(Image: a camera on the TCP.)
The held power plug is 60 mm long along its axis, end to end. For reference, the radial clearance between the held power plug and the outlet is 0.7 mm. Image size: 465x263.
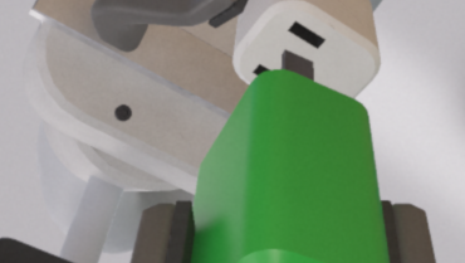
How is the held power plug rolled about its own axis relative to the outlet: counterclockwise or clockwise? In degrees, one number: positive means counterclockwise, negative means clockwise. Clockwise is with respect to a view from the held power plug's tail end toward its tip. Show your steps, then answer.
Across its tip, its midline runs from (268, 74) to (296, 86)
Matched to the outlet, that would run from (269, 72) to (295, 87)
So it's rolled about 8° counterclockwise
Answer: 8
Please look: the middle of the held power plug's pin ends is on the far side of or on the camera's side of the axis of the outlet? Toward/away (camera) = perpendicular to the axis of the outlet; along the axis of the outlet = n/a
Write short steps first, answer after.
Tip at (282, 80), outlet at (288, 56)
Gap along the axis ≈ 5.8 mm
Pushed straight in, it lands at (282, 63)
Its miss has a component of 7.1 px away from the camera
Scale that way ≈ 4.0 px/mm
Offset = 7.1 / 4.0 = 1.8 mm
Answer: far side
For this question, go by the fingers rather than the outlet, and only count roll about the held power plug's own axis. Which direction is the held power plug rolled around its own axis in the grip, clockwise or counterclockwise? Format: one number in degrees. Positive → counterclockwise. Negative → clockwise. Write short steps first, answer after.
Across its tip, its midline runs from (268, 74) to (296, 86)
Square in the fingers, that would run from (266, 80) to (298, 80)
So it's rolled about 28° clockwise
Answer: -28
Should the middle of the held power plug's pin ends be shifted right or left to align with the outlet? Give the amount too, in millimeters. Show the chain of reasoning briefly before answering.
Tip at (282, 80), outlet at (288, 56)
Gap along the axis ≈ 5.8 mm
Pushed straight in, it lands at (282, 63)
Its miss has a component of 5.5 px left
Scale that way ≈ 4.85 px/mm
Offset = 5.5 / 4.85 = 1.1 mm
Answer: right, 1.1 mm
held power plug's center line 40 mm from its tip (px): (279, 234)
